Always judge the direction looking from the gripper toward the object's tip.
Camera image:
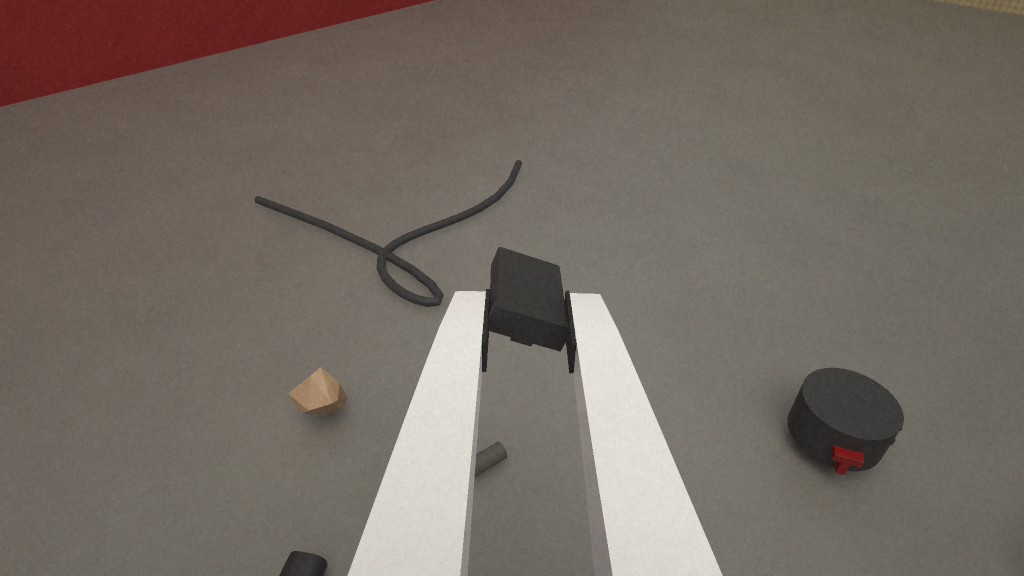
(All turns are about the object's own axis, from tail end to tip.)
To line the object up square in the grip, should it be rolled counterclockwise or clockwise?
counterclockwise
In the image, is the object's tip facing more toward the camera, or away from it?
away
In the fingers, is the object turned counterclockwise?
no
